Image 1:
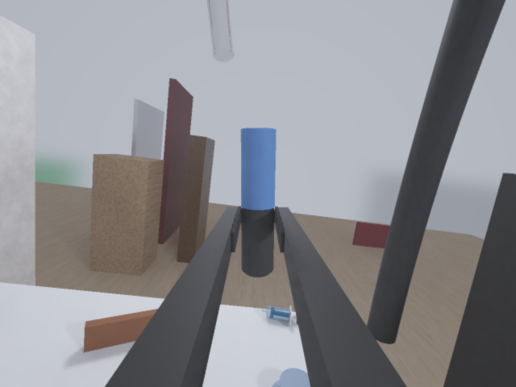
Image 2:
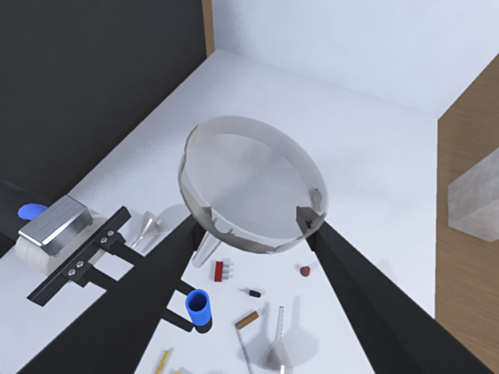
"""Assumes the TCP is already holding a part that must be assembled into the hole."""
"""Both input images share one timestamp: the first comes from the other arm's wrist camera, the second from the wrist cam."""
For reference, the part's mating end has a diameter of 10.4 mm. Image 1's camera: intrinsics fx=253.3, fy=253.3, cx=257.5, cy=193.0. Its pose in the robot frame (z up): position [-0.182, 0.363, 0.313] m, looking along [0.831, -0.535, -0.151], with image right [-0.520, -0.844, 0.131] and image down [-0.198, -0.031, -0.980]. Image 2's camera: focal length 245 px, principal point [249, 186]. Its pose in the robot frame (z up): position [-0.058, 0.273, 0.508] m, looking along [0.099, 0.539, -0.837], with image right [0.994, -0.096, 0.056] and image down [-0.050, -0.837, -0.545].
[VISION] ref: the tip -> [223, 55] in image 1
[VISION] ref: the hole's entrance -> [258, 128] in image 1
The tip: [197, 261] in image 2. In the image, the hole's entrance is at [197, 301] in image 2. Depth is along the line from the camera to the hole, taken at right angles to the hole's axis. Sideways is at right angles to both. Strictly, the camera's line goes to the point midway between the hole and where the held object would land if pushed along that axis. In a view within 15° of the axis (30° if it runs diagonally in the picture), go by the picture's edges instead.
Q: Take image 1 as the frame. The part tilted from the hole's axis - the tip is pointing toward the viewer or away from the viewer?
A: toward

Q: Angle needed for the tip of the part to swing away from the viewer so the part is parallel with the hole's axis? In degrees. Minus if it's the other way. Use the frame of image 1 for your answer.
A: 18

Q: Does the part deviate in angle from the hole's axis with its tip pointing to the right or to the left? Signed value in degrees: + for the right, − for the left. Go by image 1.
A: 6

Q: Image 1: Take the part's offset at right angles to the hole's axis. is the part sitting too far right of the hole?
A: no

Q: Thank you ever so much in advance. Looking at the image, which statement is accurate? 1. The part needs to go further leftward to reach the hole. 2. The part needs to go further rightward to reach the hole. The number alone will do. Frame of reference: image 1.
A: 2

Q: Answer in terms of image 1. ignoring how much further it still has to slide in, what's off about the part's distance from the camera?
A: it's too close

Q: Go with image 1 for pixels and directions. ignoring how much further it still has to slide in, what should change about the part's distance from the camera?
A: make it farther
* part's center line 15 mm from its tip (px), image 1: [220, 22]
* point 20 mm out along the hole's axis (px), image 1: [258, 82]
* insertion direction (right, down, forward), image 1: [-0.01, 0.98, 0.18]
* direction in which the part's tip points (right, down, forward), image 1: [0.11, 0.99, -0.12]
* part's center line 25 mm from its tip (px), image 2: [209, 245]
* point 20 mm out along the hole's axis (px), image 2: [194, 291]
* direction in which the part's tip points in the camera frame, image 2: [-0.40, 0.57, 0.71]
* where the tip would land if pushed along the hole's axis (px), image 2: [201, 277]
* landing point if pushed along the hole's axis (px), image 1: [224, 127]
